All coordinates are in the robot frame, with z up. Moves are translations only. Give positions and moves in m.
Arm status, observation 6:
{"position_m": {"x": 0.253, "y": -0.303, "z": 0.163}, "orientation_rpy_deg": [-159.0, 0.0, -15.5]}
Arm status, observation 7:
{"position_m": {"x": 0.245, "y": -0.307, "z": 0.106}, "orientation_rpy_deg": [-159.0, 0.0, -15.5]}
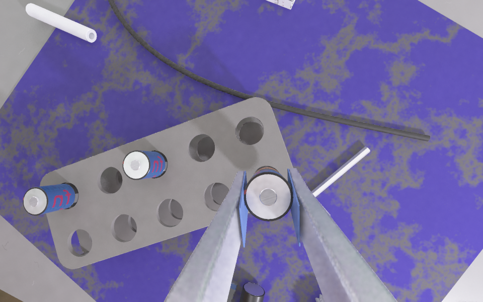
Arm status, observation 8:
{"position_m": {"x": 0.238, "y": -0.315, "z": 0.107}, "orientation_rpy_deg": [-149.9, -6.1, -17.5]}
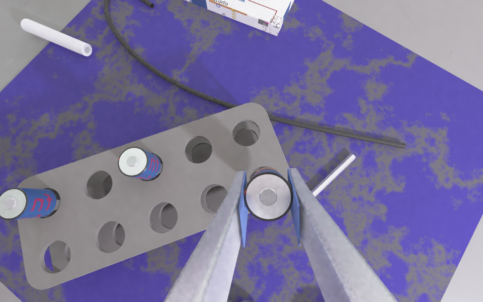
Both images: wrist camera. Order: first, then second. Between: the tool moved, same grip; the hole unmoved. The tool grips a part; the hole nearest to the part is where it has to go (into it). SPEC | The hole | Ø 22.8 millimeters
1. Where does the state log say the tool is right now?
{"x": 0.238, "y": -0.315, "z": 0.107}
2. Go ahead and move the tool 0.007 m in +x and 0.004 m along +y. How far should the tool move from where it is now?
{"x": 0.007, "y": 0.004, "z": 0.000}
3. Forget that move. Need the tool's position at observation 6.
{"x": 0.253, "y": -0.303, "z": 0.163}
